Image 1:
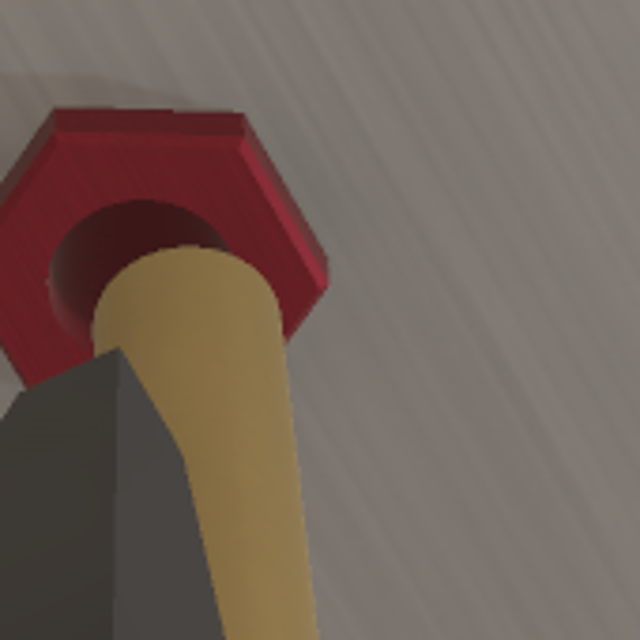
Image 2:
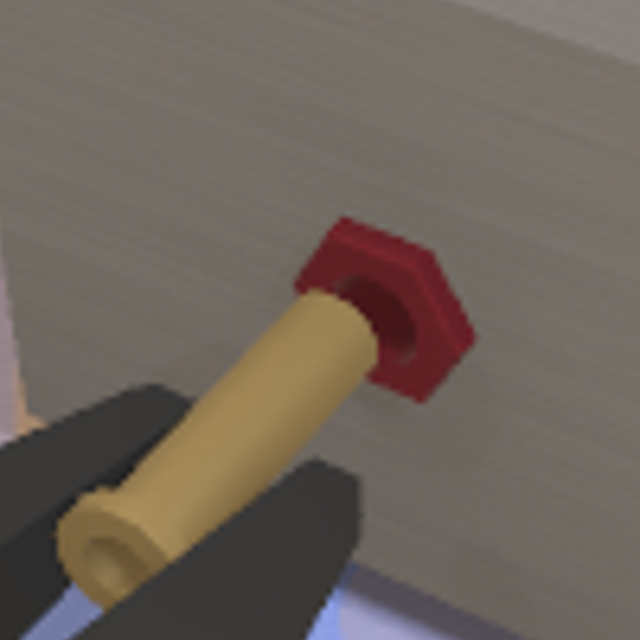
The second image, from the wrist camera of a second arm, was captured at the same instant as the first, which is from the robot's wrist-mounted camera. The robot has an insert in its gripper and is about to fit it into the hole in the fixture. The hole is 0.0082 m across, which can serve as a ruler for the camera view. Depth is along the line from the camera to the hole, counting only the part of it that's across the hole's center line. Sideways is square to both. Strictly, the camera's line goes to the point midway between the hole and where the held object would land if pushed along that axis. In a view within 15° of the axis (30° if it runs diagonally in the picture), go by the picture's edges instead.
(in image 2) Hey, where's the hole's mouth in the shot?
[373, 320]

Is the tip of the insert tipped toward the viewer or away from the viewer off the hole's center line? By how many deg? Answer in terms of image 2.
away, 2 degrees

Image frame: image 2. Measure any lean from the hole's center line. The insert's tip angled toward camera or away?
away

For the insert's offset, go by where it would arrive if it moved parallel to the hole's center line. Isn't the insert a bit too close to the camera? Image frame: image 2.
Yes

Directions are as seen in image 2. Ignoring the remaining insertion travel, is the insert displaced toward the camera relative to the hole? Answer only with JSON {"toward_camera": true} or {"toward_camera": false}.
{"toward_camera": true}

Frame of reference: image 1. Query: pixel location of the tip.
[187, 326]

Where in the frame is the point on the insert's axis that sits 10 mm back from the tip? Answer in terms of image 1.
[198, 482]

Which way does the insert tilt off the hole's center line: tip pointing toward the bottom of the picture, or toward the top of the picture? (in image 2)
up

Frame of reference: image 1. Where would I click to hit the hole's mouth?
[142, 283]

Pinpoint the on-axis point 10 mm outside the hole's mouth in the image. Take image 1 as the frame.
[142, 418]

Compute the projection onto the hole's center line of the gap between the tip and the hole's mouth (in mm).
5 mm

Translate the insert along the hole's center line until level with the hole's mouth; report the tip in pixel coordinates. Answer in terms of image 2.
[371, 298]

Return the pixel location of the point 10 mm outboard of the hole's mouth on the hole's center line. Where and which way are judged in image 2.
[298, 393]

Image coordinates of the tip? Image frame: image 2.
[333, 334]

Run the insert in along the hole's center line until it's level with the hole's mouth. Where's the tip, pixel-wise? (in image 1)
[185, 261]

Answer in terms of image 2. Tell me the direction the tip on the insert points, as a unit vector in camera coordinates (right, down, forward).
[0.46, -0.54, 0.71]

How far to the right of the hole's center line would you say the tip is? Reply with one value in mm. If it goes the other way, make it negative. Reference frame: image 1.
2

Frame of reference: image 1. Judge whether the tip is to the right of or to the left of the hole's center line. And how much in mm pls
right, 2 mm
